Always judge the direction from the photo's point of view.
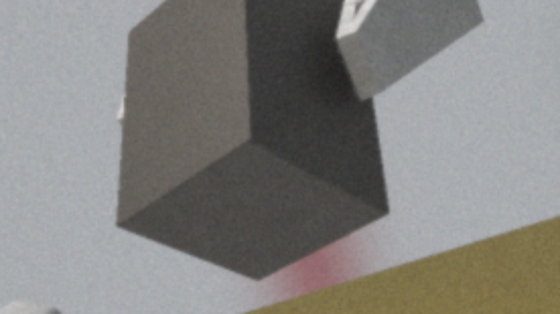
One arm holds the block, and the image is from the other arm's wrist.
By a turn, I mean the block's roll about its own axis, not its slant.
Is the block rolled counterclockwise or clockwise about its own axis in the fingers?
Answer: Counterclockwise
